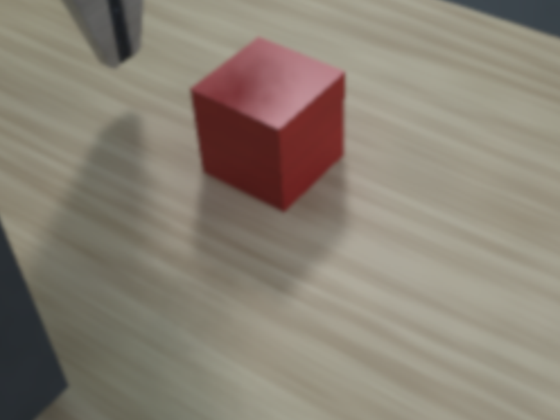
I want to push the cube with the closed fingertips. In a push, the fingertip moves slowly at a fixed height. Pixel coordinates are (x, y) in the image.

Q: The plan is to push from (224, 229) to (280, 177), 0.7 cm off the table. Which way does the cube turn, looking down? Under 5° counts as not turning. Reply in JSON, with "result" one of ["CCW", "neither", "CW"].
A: {"result": "CCW"}
